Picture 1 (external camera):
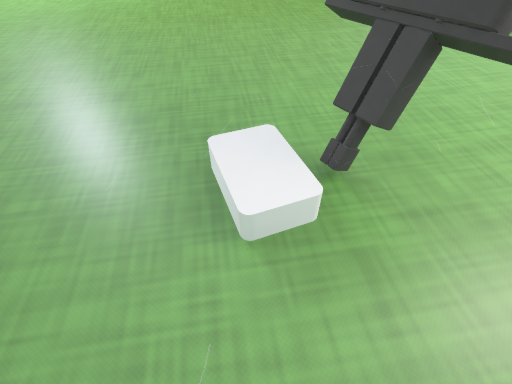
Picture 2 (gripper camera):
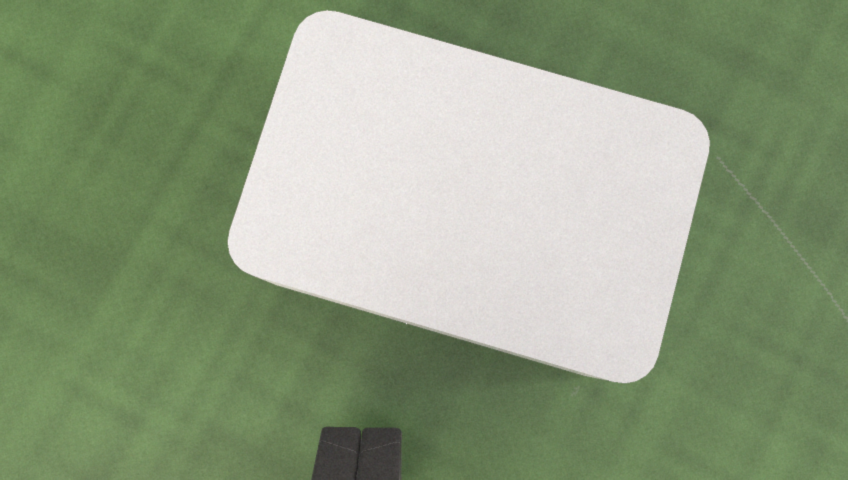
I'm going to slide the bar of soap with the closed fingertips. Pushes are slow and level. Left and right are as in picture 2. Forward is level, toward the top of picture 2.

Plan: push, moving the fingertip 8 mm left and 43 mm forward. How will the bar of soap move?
It slides, and turns clockwise by about 20° (seen from above).

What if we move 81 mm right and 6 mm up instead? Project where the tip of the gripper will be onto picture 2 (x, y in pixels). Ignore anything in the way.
[785, 469]

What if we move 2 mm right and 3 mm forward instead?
[374, 447]
